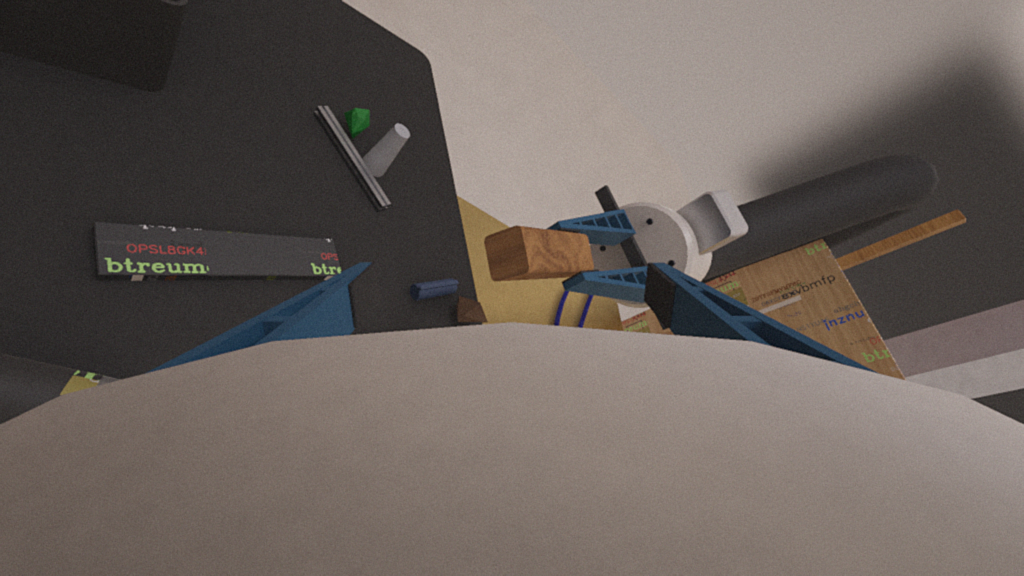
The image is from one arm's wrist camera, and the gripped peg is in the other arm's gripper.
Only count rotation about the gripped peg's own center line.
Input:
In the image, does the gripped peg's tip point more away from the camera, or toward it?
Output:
toward

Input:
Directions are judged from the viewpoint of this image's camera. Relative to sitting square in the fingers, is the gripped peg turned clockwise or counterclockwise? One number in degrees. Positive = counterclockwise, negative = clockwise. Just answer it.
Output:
-14

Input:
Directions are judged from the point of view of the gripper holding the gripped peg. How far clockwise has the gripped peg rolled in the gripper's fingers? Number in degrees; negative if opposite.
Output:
-14
